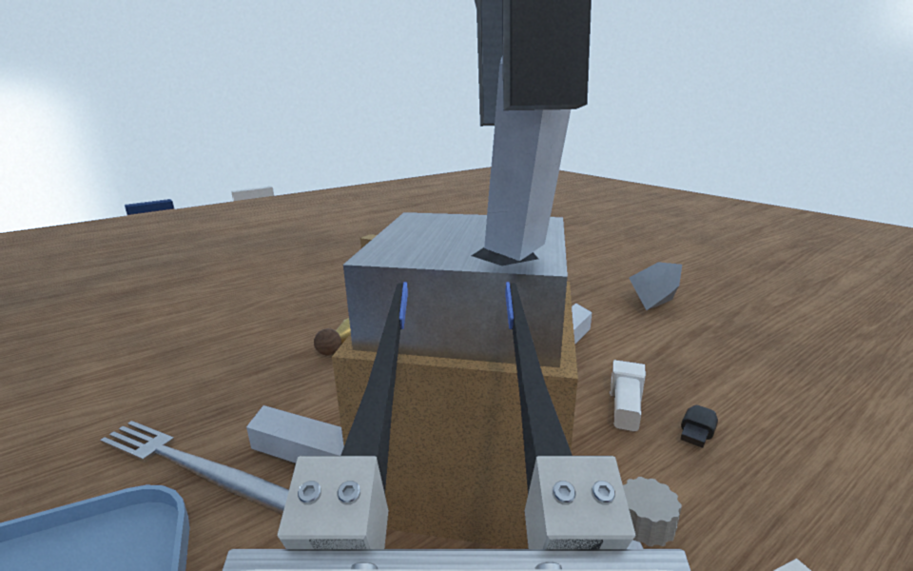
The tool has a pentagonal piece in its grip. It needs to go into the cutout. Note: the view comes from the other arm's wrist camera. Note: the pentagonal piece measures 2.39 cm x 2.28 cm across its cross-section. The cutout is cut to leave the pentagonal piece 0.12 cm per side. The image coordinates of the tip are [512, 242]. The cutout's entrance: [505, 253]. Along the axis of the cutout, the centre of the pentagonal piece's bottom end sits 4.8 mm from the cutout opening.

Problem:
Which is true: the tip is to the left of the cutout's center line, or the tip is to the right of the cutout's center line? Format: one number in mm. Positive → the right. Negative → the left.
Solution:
+2.6
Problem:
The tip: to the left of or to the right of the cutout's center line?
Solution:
Right
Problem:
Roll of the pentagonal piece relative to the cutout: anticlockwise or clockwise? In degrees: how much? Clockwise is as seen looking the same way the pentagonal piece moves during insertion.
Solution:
Anticlockwise, 18.1 degrees
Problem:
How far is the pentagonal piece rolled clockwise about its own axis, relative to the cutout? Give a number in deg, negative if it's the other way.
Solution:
-18.1
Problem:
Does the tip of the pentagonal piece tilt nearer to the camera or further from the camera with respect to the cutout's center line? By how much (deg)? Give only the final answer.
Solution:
Further, 20.8 degrees
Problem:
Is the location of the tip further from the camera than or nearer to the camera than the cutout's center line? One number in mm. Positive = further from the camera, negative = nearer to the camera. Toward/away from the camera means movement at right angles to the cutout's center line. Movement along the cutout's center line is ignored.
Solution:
+0.5
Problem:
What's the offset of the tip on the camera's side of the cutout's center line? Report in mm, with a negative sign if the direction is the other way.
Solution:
-0.5
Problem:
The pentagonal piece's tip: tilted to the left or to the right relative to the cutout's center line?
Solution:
Left
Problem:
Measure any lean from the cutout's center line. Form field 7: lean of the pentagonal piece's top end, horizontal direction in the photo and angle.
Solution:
Right, 4.5°
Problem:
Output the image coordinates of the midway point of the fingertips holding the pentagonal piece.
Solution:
[526, 117]
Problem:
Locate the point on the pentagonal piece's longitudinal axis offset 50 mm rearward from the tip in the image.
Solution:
[528, 120]
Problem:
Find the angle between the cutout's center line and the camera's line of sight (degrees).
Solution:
71.2 degrees
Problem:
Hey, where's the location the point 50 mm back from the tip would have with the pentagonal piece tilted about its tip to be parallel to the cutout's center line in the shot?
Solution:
[516, 106]
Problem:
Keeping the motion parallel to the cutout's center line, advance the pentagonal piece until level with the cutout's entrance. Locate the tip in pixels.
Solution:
[511, 253]
